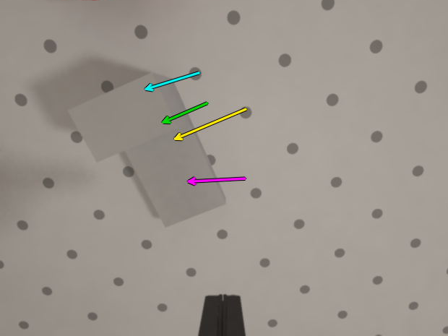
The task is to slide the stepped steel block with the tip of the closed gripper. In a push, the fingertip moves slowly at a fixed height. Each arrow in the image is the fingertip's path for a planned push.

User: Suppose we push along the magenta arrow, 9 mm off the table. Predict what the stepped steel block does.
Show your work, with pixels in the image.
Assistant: The push goes from (244, 178) to (188, 181).
In the image, it goes mostly left.
The center of mass is at (153, 138). Projected to the push's height, it's at (158, 135).
The push's line passes below the center of mass.
Pushing left, below the center of mass, turns it clockwise.
Answer: It slides, and turns clockwise by about 25° (seen from above).
